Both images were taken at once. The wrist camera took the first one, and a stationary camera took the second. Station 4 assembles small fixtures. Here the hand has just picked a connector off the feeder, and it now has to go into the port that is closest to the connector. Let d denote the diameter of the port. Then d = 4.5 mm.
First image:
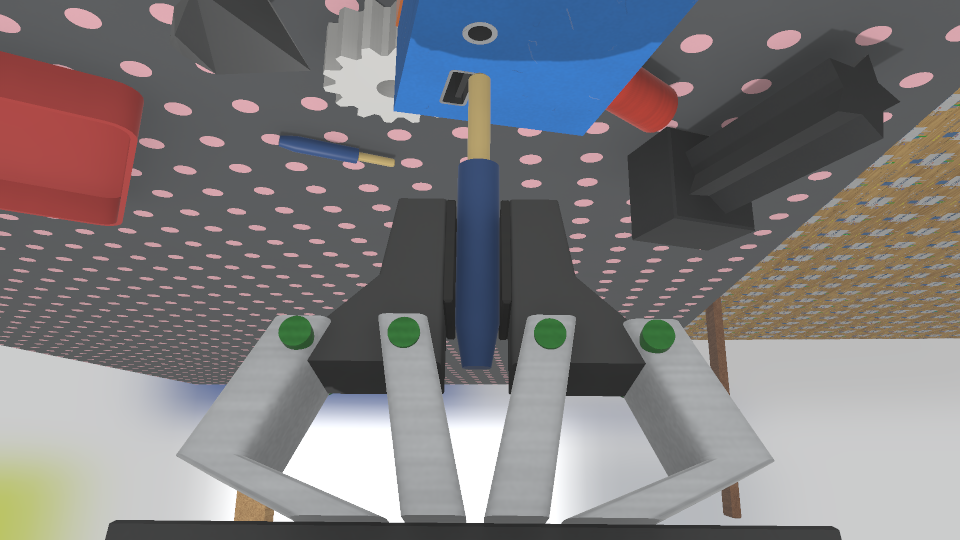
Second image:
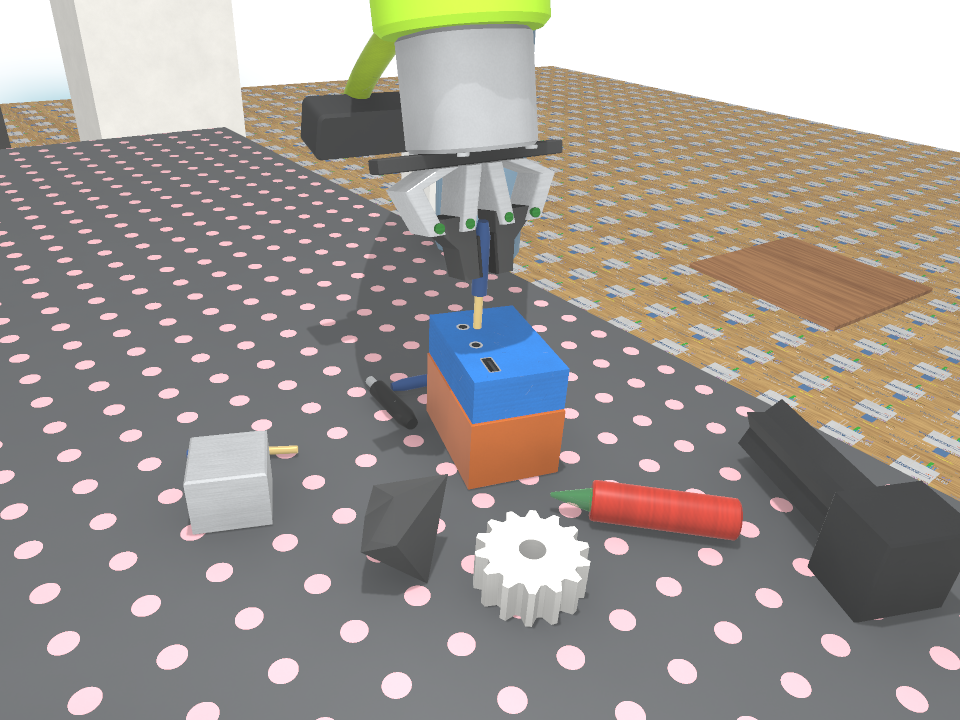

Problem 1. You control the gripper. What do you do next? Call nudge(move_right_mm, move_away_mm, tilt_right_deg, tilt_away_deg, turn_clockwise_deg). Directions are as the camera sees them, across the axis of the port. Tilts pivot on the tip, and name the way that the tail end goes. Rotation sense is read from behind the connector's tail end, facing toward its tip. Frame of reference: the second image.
nudge(-0.1, 0.1, 0, 0, 0)
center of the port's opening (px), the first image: [480, 33]
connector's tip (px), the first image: [479, 77]
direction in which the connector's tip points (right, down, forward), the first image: [0.01, -0.96, 0.27]
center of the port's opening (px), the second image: [476, 344]
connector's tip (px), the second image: [477, 328]
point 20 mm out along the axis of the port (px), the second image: [478, 307]
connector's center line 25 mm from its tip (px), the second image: [479, 279]
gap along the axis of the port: 9.1 mm
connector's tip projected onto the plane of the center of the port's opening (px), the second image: [476, 345]
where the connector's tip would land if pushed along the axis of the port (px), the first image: [480, 34]
